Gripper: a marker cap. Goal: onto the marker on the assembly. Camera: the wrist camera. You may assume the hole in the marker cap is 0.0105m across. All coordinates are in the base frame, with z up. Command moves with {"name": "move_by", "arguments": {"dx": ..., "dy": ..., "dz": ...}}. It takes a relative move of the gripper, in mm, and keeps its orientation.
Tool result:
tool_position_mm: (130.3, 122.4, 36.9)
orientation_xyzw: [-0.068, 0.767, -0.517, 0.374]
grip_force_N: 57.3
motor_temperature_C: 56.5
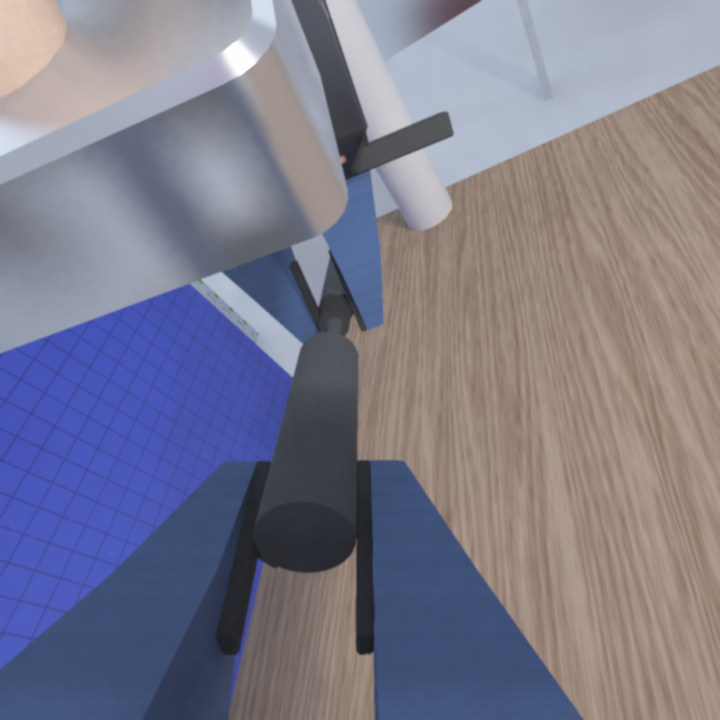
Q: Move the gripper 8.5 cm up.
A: {"name": "move_by", "arguments": {"dx": 0.0, "dy": 0.0, "dz": 85.0}}
